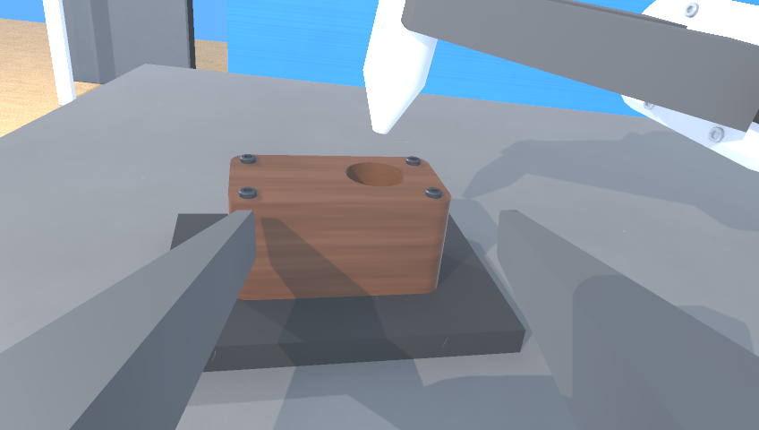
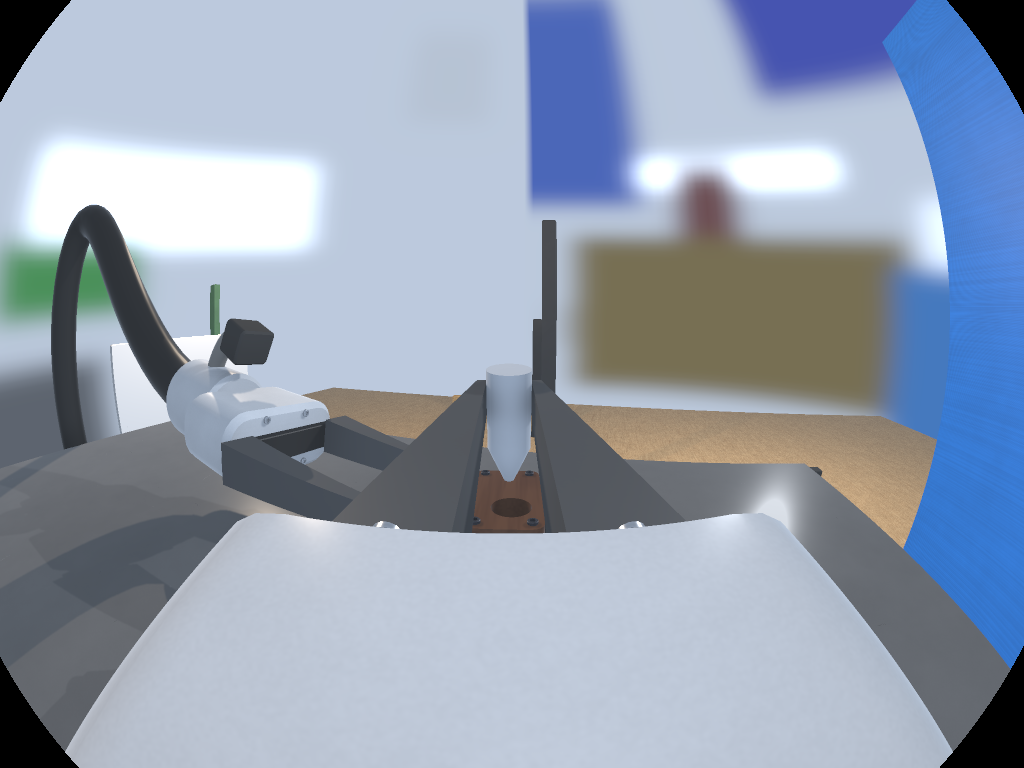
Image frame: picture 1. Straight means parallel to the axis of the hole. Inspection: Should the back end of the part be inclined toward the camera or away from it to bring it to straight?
The back end should be inclined 2° toward the camera.
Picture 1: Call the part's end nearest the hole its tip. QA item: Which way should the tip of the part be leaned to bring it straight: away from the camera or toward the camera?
The tip should be leaned 2° away from the camera.
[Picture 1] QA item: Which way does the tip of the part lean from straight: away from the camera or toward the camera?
The tip leans 2° toward the camera.
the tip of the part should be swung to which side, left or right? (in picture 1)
right
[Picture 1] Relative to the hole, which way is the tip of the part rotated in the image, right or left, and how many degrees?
Left, 8 degrees
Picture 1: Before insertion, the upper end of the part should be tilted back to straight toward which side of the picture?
Left
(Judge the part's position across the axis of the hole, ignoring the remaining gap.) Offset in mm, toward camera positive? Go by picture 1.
1.2 mm
